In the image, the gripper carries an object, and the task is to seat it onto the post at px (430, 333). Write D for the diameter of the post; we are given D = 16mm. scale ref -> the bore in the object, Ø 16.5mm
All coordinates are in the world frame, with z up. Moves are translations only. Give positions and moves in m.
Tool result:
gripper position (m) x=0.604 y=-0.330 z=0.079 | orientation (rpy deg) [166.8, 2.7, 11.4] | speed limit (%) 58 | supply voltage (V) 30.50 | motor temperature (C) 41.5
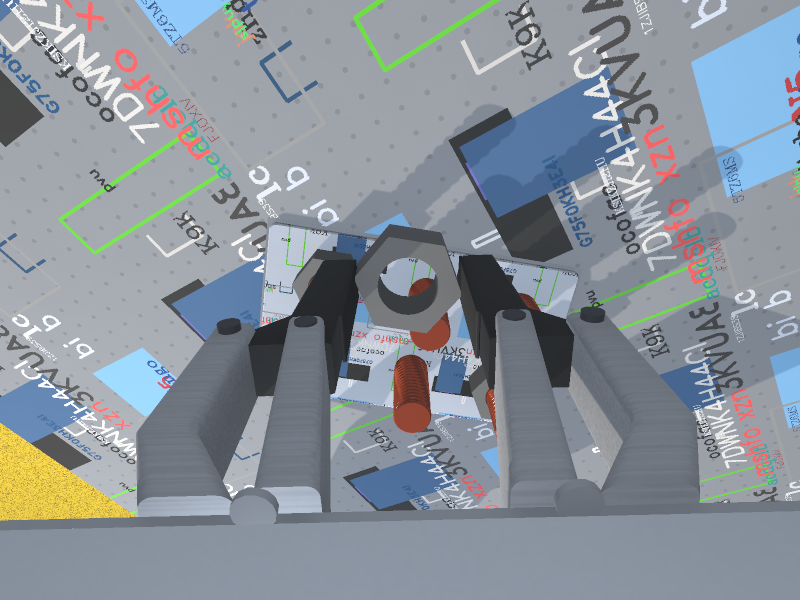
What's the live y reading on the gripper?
-0.330
